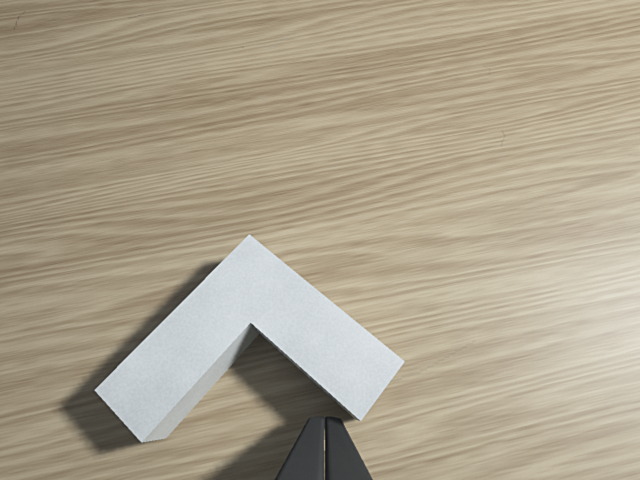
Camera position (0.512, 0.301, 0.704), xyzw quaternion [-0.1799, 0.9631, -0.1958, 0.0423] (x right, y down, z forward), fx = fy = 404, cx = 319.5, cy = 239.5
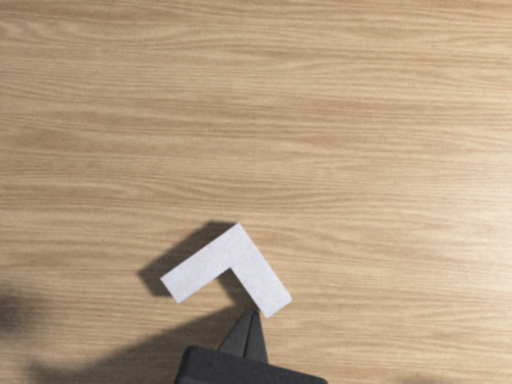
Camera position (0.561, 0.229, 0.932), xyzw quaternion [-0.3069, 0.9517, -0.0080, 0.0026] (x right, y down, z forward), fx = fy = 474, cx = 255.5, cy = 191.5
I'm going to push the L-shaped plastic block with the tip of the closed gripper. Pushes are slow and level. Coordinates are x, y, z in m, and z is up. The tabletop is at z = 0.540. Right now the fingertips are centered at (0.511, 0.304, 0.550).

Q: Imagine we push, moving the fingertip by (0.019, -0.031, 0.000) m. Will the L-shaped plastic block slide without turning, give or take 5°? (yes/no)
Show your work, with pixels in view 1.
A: The push goes from (324, 423) to (308, 319).
In view 1, it goes mostly up.
The center of mass is at (255, 338).
The push's line passes right of the center of mass.
Pushing up, right of the center of mass, turns it counterclockwise.
Answer: no
